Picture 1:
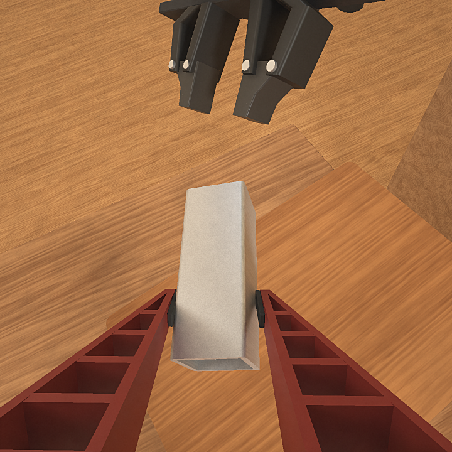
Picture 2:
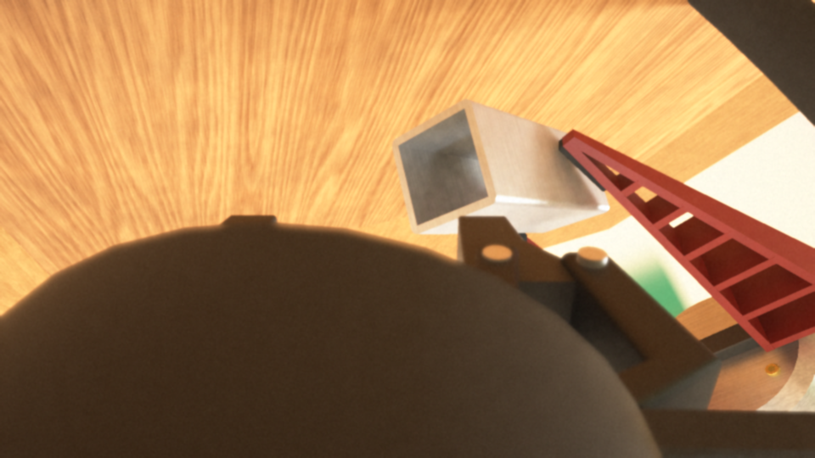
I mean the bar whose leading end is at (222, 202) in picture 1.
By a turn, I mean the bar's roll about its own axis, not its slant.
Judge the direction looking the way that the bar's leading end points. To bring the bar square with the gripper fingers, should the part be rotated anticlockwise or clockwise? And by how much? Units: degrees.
15° clockwise
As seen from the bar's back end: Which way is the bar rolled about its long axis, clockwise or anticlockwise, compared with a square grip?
Anticlockwise
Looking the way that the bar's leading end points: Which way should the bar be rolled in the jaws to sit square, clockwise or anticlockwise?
Clockwise
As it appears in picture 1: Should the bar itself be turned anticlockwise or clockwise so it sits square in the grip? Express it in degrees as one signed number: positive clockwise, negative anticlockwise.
15
